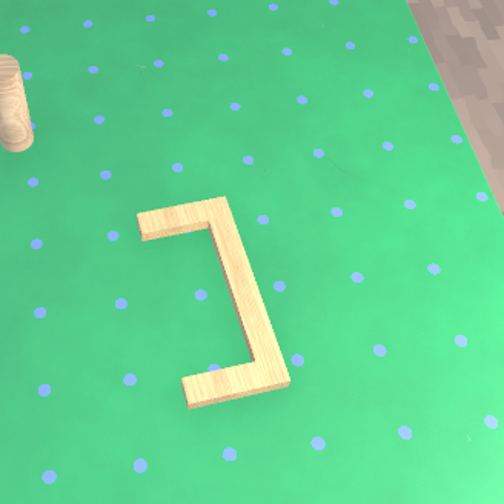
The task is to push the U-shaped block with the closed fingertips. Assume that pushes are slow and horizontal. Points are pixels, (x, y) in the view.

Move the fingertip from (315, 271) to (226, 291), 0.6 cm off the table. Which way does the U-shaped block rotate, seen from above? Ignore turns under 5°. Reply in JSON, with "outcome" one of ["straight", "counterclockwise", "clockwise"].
{"outcome": "straight"}

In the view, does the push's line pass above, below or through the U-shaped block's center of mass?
Through it

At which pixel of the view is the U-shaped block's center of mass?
(223, 291)
